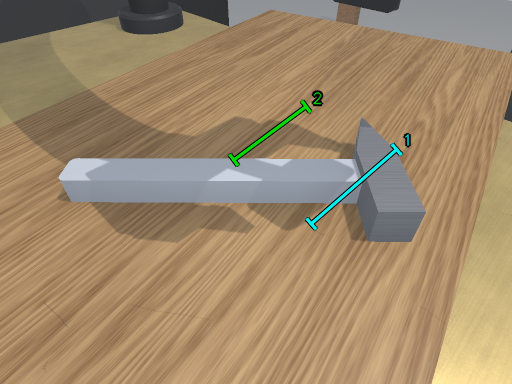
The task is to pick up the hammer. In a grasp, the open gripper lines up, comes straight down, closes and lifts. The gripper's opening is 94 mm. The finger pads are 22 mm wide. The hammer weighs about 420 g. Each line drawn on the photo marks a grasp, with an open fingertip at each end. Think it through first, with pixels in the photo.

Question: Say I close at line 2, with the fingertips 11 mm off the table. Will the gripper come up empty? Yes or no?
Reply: Open fingertips: (233, 160) and (306, 106)
Way in: a finger hits the hammer at (243, 159).
Answer: Yes
